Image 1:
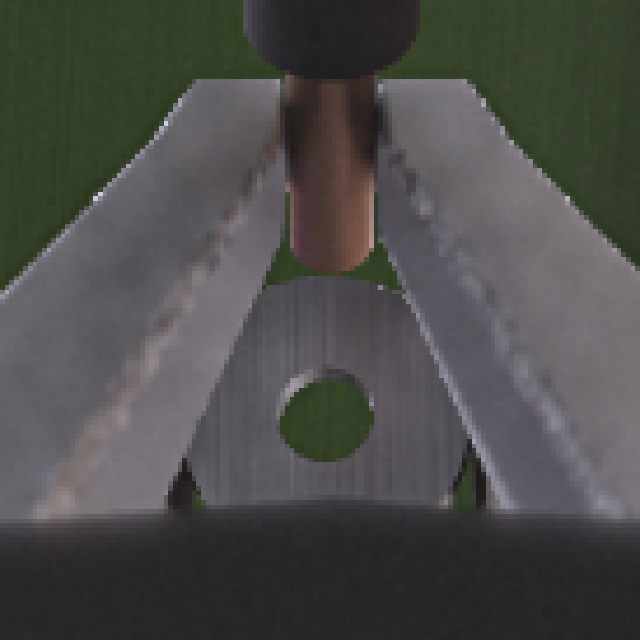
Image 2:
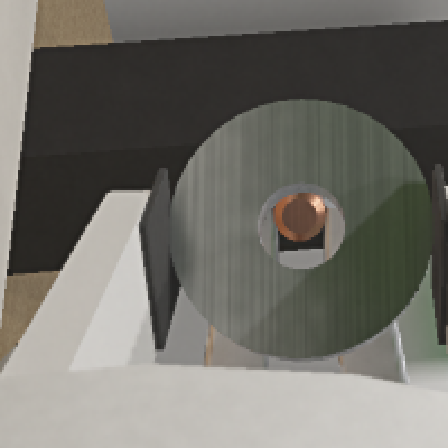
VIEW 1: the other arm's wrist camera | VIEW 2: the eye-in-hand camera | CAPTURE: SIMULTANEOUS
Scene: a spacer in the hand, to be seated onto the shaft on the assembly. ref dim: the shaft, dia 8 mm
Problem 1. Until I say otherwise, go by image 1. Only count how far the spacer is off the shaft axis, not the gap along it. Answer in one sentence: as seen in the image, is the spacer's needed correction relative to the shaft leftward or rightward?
Its needed correction is rightward.
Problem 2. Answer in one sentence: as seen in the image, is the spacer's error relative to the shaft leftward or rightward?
Its error is leftward.
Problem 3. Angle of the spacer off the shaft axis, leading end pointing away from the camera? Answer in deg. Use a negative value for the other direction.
-18.8
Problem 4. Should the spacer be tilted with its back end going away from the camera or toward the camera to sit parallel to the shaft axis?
toward
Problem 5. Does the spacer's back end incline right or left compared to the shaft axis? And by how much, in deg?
right, 3.1°
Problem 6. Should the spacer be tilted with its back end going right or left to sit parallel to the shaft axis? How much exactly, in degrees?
left, 3.1°
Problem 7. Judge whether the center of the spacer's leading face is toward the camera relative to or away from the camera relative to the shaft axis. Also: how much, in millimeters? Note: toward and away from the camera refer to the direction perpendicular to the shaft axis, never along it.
away, 1 mm
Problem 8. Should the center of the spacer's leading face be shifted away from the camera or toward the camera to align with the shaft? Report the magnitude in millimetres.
toward, 1 mm
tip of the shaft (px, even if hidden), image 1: x=331, y=248
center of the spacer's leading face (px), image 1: x=325, y=414
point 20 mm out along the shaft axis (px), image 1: x=331, y=368
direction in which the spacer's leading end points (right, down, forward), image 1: [-0.05, -0.39, -0.92]
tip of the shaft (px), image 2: x=299, y=216
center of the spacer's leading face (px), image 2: x=304, y=233
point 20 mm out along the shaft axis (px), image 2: x=298, y=232
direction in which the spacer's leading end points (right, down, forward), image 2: [-0.01, 0.21, 0.98]
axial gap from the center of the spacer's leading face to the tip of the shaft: 30 mm
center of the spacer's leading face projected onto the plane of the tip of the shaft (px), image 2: x=304, y=209
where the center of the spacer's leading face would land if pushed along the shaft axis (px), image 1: x=324, y=239
